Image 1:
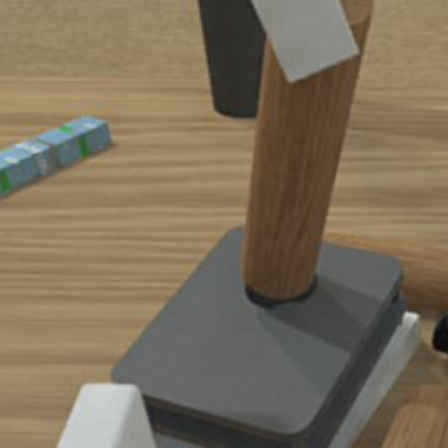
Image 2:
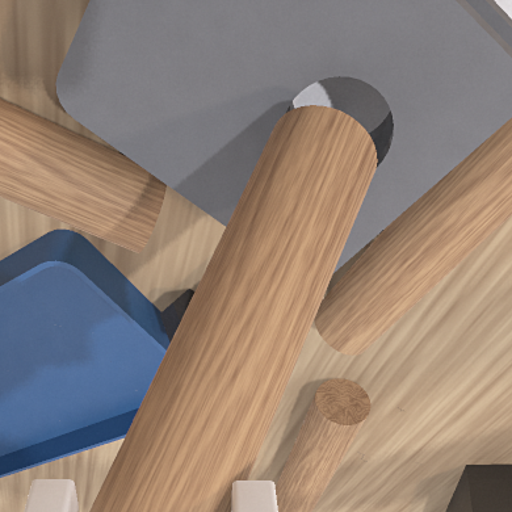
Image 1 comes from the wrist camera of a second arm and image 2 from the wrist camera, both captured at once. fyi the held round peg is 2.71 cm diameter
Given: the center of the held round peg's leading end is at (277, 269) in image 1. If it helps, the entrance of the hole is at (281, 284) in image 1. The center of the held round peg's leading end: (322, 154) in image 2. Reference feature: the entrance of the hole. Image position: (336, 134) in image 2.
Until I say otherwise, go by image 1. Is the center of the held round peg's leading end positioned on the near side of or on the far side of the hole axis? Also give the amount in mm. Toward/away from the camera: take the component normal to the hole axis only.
2.5 mm to the near side
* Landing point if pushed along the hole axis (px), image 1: (281, 288)
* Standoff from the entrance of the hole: 9.3 mm
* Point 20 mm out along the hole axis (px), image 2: (328, 180)
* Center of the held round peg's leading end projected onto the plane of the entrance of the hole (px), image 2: (326, 133)
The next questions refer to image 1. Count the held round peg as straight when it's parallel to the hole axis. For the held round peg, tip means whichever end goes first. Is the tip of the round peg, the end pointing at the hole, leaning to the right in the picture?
No
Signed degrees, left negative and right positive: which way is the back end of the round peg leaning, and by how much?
+14°
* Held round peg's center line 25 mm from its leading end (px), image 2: (287, 233)
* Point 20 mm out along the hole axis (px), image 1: (272, 242)
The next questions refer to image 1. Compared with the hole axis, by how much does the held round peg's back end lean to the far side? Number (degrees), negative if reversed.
-12
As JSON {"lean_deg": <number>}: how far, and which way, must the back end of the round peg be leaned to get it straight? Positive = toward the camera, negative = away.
{"lean_deg": -12}
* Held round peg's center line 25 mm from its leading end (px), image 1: (285, 223)
